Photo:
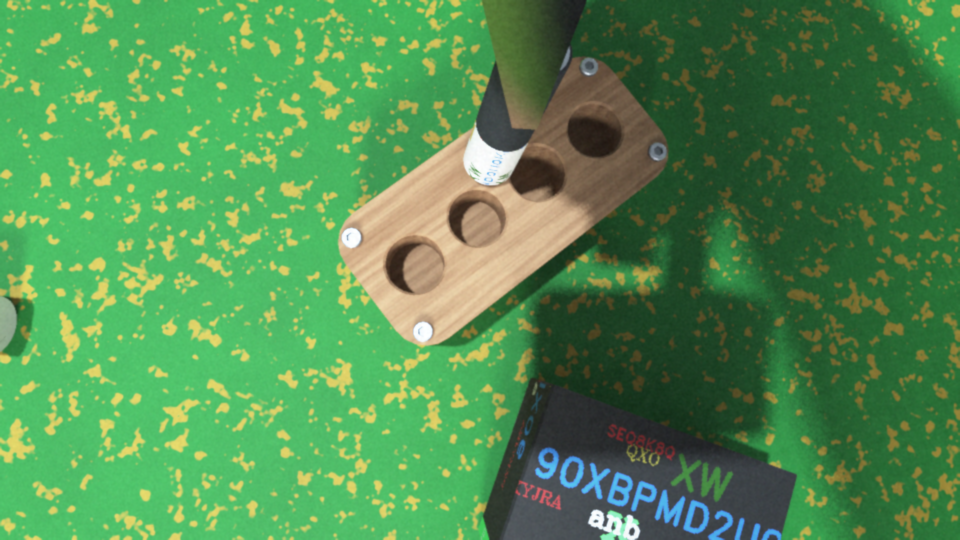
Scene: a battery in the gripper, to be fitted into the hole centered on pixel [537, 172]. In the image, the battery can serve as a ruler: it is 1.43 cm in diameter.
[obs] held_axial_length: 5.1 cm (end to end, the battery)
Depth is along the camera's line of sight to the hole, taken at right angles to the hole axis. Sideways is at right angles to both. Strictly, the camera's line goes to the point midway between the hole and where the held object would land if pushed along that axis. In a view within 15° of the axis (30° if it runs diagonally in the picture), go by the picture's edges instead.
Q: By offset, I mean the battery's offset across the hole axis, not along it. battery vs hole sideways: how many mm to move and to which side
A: 14 mm, right

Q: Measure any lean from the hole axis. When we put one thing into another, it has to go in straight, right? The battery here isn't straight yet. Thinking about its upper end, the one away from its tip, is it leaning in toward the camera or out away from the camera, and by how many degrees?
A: Out away from the camera, 10 degrees.

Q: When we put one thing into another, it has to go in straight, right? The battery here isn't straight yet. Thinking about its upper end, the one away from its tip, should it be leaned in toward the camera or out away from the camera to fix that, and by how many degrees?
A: In toward the camera, 10 degrees.

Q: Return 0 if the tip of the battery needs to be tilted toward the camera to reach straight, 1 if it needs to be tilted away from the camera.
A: 1

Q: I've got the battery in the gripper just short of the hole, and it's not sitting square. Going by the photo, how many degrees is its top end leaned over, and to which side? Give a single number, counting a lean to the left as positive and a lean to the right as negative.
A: -2°
